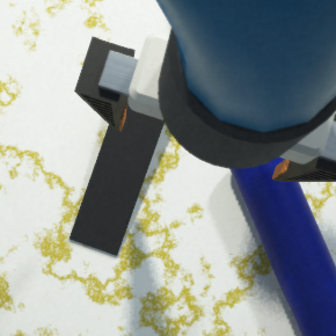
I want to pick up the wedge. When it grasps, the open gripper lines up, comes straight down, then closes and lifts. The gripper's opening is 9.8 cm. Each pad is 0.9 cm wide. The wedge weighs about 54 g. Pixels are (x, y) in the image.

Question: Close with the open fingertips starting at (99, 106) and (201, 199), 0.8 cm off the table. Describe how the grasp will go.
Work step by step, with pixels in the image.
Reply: Way in: clear.
The fingers overlap it by 1.3 cm from their tips.
Width at the pads: 3.9 cm
Once gripped, the pads press on it about 15° from head-on.
Weight: about 54 g
Center of mass: (128, 148), 0.9 cm horizontally from the middle of where it's gripped
The pads can hold that.
Answer: It's held firmly, and lifts cleanly.
